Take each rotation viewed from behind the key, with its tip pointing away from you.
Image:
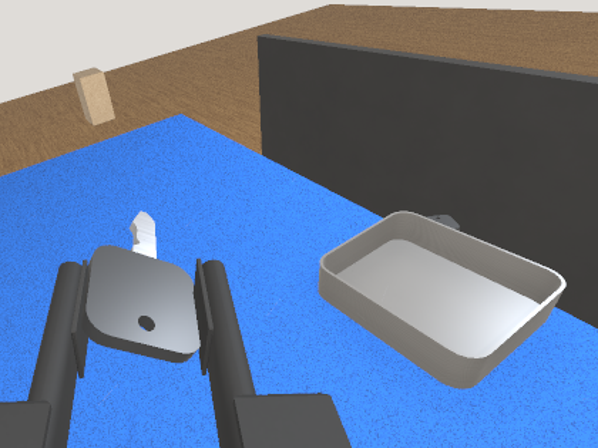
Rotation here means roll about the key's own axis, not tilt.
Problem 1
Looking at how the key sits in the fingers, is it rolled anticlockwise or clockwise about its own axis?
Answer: clockwise
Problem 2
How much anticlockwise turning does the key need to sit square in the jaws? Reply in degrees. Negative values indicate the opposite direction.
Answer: 23.8
